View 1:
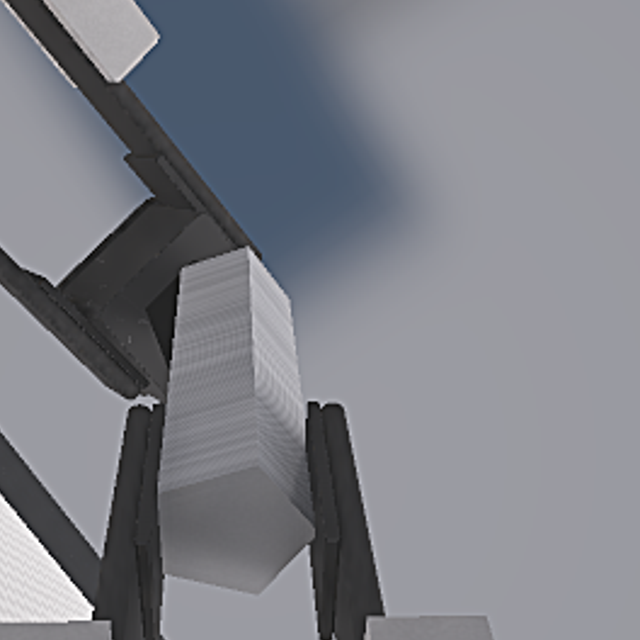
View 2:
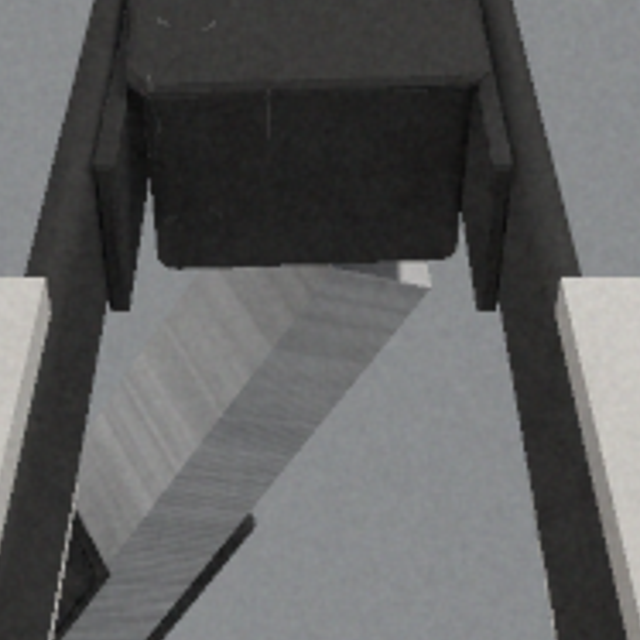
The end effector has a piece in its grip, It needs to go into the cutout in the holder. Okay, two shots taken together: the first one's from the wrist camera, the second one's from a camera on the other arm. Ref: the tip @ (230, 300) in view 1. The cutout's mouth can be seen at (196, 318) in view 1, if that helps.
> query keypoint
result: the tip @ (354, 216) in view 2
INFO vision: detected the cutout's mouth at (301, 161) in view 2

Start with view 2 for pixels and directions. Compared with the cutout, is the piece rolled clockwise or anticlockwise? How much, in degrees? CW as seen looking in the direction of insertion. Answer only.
16° clockwise
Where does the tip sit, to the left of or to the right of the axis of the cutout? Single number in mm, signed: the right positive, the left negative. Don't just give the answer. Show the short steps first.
Tip at (354, 216), cutout at (301, 161)
Gap along the axis ≈ 8.9 mm
Pushed straight in, it lands at (356, 168)
Its miss has a component of 54.9 px to the right
Scale that way ≈ 7.48 px/mm
Offset = 54.9 / 7.48 = 7.3 mm
So: 7.3
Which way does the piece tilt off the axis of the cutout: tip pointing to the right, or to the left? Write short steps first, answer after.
Tip at (354, 216)
50 mm back along its center line: (181, 446)
If it were straight, that would be at (346, 442)
The difference has a component of 162.0 px to the left
At about 6.37 px/mm, that's 162.0 / 6.37 = 25.4 mm
Its rear end leans asin(25.4 / 50) = 31° that way, so its tip points to the right
So: Right
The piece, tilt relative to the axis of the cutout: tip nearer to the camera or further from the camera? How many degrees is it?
9° further
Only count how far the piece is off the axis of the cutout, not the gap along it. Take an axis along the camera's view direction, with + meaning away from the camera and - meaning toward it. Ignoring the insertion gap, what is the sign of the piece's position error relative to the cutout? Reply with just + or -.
-
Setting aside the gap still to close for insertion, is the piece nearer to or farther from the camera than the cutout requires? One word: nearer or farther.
nearer
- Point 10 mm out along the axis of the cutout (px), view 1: (215, 326)
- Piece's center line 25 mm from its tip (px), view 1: (230, 348)
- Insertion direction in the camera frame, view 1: [-0.50, -0.31, 0.81]
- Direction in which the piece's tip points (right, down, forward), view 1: [-0.02, -0.57, 0.82]
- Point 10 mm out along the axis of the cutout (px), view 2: (301, 216)
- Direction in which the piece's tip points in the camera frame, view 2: [0.51, -0.76, -0.40]
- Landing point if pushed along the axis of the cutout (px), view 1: (213, 294)
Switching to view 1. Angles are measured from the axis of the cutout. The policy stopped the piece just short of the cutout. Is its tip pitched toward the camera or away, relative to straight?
Its tip is pitched away from the camera.
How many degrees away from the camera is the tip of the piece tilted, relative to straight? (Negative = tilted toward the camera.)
22°
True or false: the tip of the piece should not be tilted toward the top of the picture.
True
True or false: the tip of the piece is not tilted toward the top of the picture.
False
